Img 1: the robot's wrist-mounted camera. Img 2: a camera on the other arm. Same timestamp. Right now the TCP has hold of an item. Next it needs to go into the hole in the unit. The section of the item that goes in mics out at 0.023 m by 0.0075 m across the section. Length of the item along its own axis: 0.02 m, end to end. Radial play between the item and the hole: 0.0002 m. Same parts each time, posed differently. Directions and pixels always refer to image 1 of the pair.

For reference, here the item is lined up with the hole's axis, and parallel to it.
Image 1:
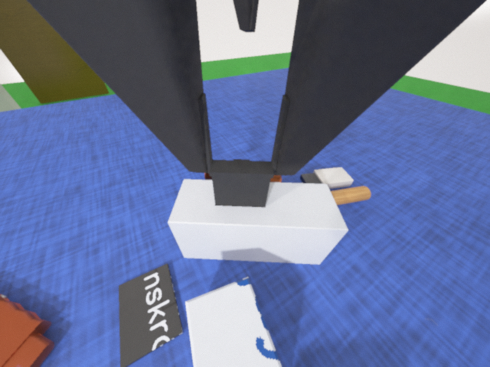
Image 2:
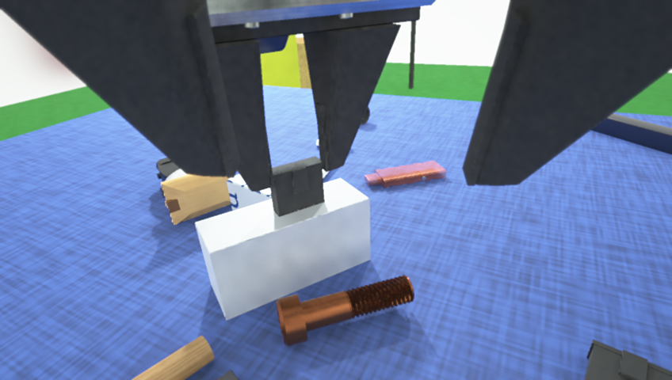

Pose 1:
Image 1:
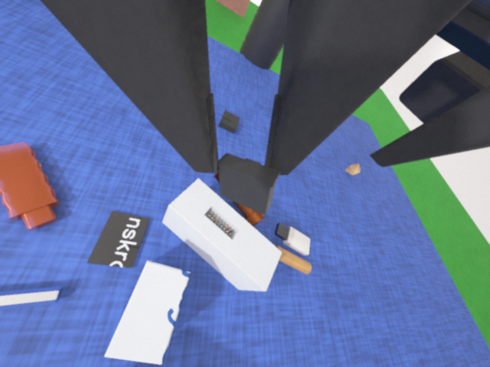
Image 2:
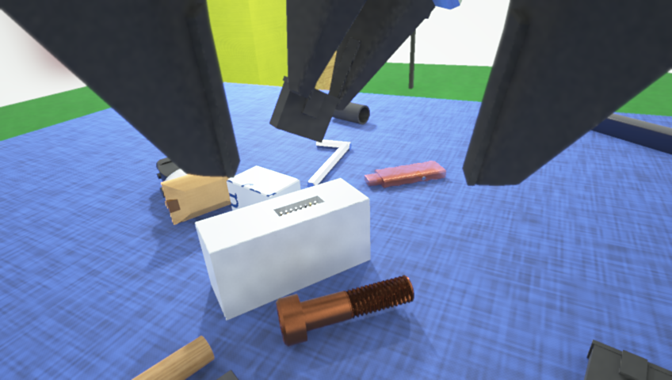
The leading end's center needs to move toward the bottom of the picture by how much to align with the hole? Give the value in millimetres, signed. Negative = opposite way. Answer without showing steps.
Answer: 1.3
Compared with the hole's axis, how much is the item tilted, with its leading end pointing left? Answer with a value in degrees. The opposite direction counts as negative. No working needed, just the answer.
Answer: -24
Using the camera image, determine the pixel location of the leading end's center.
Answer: (245, 199)

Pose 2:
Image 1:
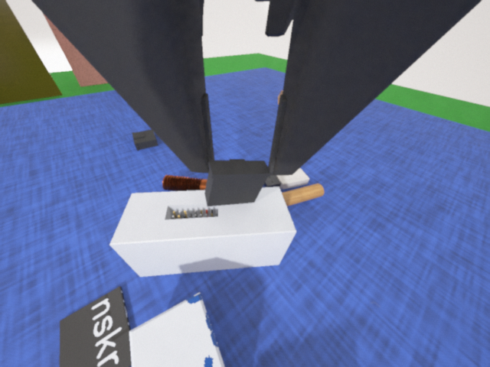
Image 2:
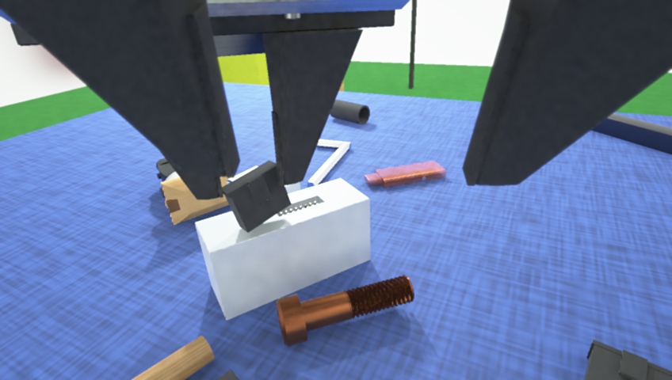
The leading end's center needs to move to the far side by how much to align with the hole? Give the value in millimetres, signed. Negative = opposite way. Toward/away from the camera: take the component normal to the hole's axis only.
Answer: -2.9
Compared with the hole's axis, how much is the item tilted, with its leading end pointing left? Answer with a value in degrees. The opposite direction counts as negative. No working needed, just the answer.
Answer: 11
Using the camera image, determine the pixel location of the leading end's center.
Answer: (229, 198)

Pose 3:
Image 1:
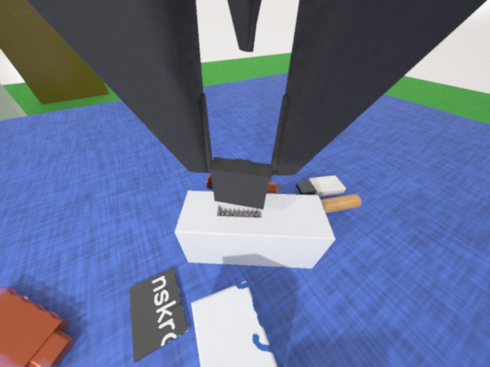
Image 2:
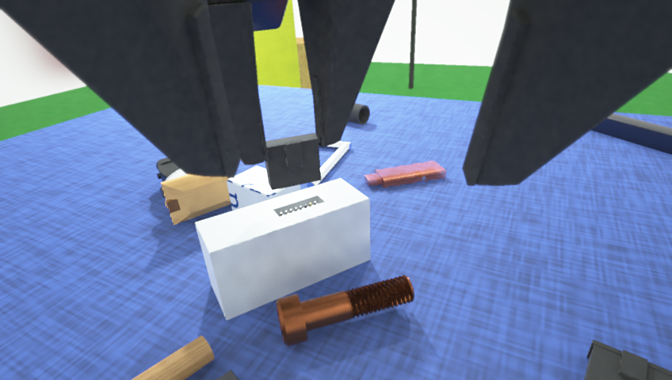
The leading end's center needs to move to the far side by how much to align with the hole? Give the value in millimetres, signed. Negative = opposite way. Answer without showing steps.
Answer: 1.9
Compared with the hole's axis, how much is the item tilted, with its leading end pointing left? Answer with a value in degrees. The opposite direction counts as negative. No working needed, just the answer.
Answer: 0
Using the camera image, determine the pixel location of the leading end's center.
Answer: (240, 199)

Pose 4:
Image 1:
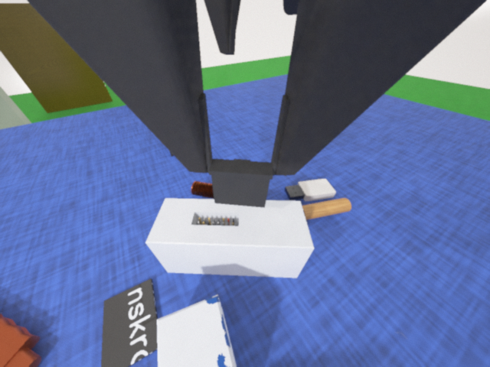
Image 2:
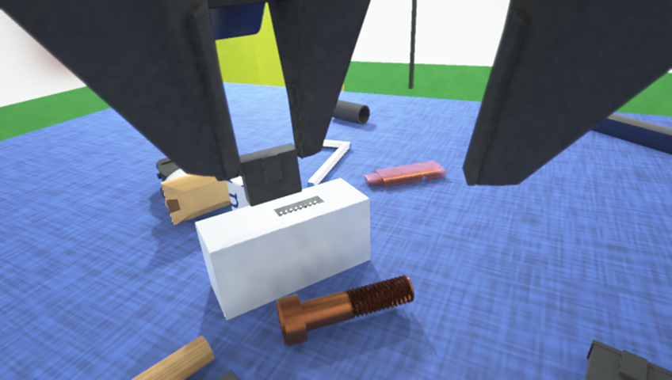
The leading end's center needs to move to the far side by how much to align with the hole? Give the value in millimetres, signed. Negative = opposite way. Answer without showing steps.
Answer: -1.8
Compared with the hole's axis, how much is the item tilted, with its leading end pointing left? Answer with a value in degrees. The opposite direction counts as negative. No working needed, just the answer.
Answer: 1
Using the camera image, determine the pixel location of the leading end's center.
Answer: (240, 199)
